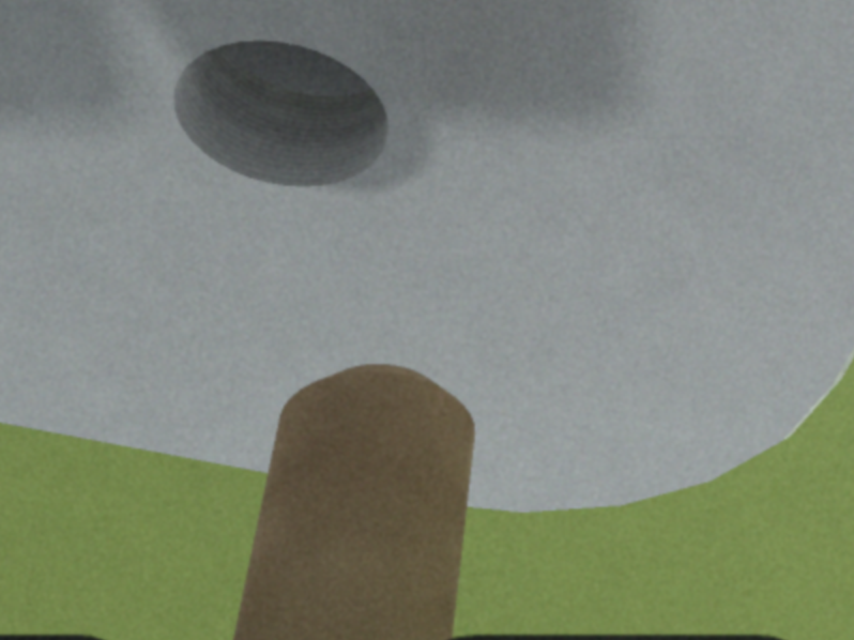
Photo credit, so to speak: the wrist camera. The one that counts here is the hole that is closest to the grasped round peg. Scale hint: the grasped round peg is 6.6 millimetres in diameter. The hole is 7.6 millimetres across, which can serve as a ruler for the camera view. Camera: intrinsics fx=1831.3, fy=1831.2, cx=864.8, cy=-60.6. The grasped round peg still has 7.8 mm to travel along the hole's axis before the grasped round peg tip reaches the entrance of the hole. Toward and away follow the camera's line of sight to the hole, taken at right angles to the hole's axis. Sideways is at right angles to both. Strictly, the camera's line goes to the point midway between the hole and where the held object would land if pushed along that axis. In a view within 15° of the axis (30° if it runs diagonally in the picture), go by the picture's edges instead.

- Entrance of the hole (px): (281, 116)
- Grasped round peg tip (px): (382, 400)
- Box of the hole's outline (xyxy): [173, 40, 388, 186]
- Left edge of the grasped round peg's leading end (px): (321, 391)
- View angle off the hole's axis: 49°
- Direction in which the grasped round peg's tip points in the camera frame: [-0.06, -0.65, 0.76]
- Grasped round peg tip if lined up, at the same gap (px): (224, 289)
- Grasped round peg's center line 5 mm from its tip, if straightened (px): (352, 529)
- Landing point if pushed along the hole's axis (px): (423, 228)

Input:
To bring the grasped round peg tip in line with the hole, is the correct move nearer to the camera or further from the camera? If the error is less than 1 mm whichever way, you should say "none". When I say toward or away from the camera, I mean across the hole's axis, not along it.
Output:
Nearer

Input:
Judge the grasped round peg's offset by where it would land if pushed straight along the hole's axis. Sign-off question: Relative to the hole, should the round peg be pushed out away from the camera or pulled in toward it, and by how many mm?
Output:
In toward the camera, 4.3 mm
